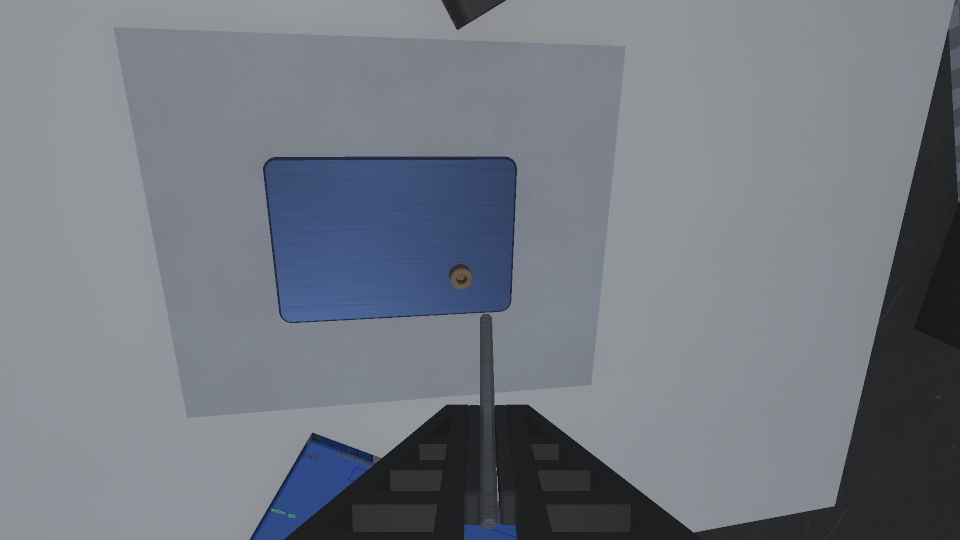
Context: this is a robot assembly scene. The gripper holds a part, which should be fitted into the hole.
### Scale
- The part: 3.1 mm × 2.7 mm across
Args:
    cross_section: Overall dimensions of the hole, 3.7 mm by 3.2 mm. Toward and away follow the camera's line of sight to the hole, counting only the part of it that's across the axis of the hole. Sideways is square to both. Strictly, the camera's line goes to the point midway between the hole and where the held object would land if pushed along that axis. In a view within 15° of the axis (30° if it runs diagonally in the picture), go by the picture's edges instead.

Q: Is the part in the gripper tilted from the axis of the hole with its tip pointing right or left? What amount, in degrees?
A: Right, 14°
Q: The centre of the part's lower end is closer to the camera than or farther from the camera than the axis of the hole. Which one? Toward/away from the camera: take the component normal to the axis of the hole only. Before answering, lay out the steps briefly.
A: Tip at (486, 317), hole at (461, 279)
Gap along the axis ≈ 43.9 mm
Pushed straight in, it lands at (461, 263)
Its miss has a component of 14.6 px closer to the camera
Scale that way ≈ 2.79 px/mm
Offset = 14.6 / 2.79 = 5.2 mm
=> Closer
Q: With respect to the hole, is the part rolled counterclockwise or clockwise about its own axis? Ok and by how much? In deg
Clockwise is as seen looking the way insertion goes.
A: Can't tell exactly from this view: probably between 20° clockwise and 8° counterclockwise. A closer look or another angle would help.
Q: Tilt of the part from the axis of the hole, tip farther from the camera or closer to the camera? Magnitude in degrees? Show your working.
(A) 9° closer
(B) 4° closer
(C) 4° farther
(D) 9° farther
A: Tip at (486, 317)
50 mm back along its center line: (488, 495)
If it were straight, that would be at (542, 439)
The difference has a component of 37.5 px farther from the camera
At about 4.63 px/mm, that's 37.5 / 4.63 = 8.1 mm
Its rear end leans asin(8.1 / 50) = 9° that way, so its tip points closer to the camera
=> A
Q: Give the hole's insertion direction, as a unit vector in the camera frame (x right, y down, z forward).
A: [-0.18, -0.32, 0.93]
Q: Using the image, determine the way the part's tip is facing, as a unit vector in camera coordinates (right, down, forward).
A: [0.00, -0.55, 0.84]
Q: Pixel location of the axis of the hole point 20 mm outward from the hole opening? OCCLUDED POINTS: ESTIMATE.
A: (471, 302)
